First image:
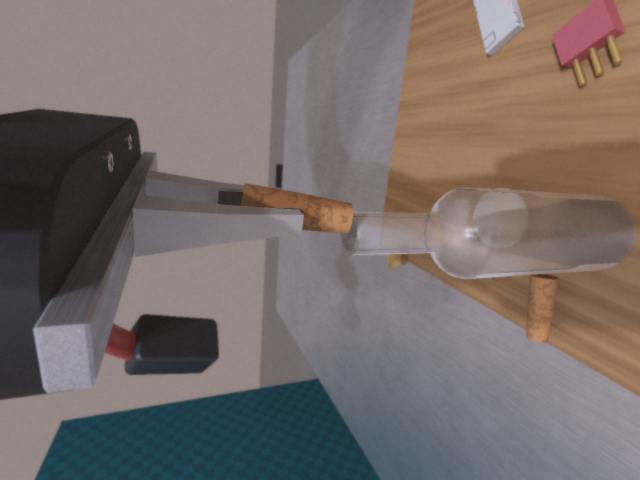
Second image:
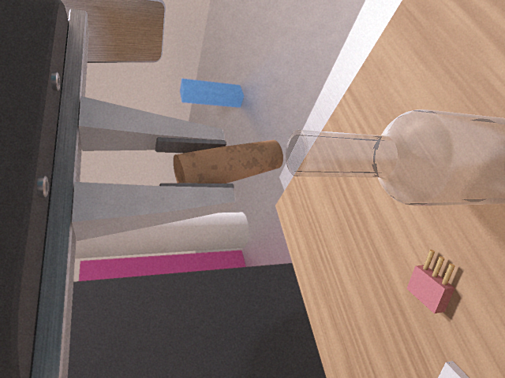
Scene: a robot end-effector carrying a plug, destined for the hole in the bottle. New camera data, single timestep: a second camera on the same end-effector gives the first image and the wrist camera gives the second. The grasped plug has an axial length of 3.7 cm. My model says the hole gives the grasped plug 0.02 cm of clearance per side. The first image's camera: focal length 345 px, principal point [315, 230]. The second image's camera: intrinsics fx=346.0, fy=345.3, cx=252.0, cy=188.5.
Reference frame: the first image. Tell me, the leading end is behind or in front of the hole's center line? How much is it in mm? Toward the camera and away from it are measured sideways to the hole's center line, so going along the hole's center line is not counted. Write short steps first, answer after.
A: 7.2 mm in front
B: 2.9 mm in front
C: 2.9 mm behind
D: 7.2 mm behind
The first image: leading end at [348, 218], hole at [348, 233]
The second image: leading end at [275, 154], hole at [295, 153]
Let g be the gap along the axis, d the offset away from the first image's camera, and s the offset downward in the first image
s ≈ -5.4 mm
In the first image it looks 0.0 mm out along the axis: 0.9 g + 0.45 d + 0.01 s = 0.0
In the second image it looks 7.4 mm out along the axis: 0.88 g - 0.39 d - 0.25 s = 7.4
Solving: g = 3.7 mm, d = -7.2 mm
=> A
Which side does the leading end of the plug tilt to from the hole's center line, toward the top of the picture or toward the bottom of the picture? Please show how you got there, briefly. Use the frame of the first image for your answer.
Leading end at [348, 218]
30 mm back along its center line: [263, 206]
If it were straight, that would be at [264, 217]
The difference has a component of 11.9 px toward the top of the picture
At about 3.04 px/mm, that's 11.9 / 3.04 = 3.9 mm
Its back end leans asin(3.9 / 30) = 7° that way, so its leading end points toward the bottom of the picture
=> Down
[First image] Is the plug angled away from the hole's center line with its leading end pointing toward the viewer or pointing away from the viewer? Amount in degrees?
11° toward
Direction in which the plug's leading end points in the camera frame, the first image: [0.98, 0.13, 0.17]
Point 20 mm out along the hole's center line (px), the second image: [242, 151]
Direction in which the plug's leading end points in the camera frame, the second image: [0.88, -0.22, 0.41]
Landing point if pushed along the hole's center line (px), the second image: [284, 154]
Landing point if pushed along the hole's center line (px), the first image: [357, 218]
